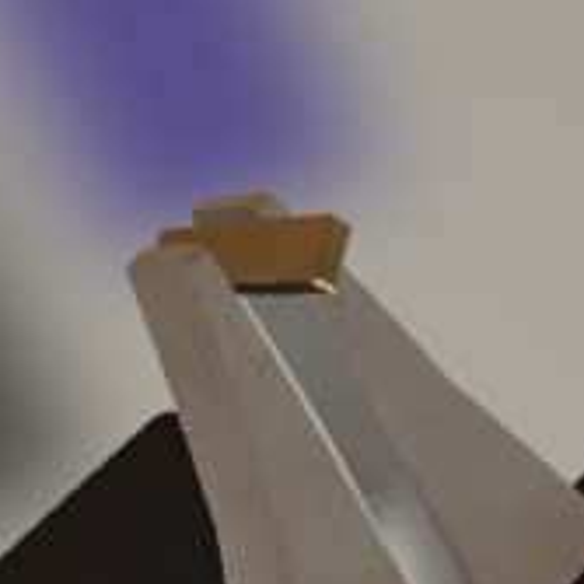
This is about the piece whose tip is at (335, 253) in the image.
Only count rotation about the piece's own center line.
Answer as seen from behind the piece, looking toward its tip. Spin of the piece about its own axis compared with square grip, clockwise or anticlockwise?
Clockwise

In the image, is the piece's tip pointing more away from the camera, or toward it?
Toward

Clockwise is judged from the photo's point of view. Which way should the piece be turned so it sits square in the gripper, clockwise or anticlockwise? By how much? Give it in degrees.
Clockwise, 31.2°
